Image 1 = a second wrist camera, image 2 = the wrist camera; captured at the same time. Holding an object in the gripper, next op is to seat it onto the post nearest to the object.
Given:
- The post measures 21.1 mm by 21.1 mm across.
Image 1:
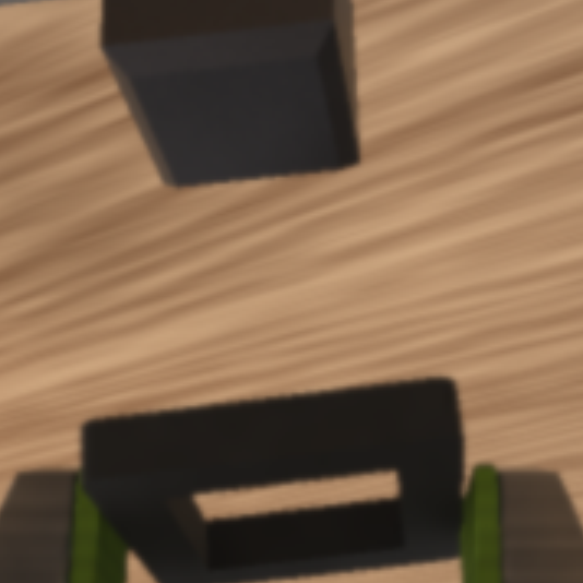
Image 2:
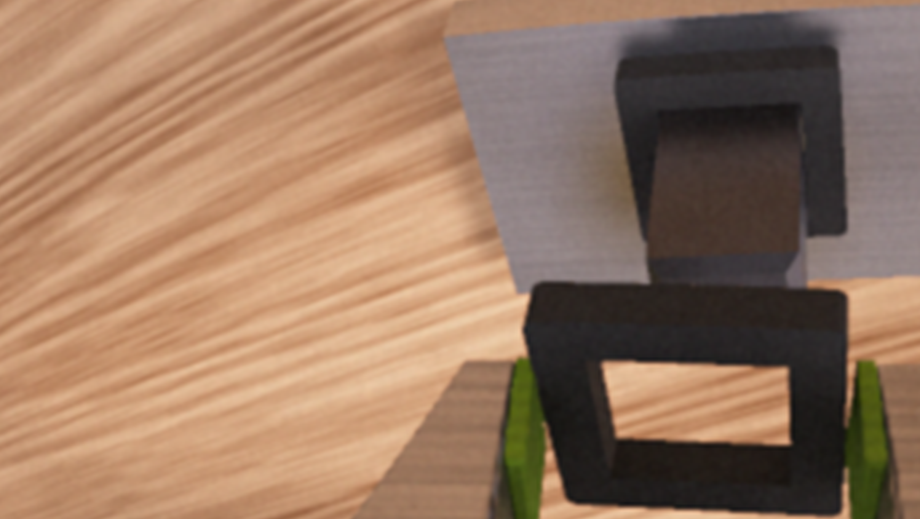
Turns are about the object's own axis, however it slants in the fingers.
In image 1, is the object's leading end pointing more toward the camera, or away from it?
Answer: away

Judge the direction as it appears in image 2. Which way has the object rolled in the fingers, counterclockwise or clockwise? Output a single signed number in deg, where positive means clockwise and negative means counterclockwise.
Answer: -4

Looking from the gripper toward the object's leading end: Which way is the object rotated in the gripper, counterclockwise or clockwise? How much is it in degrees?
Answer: counterclockwise, 4°

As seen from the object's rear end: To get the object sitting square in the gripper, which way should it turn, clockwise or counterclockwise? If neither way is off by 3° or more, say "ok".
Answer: clockwise

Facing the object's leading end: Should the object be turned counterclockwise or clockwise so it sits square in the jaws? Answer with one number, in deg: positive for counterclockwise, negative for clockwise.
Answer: +4
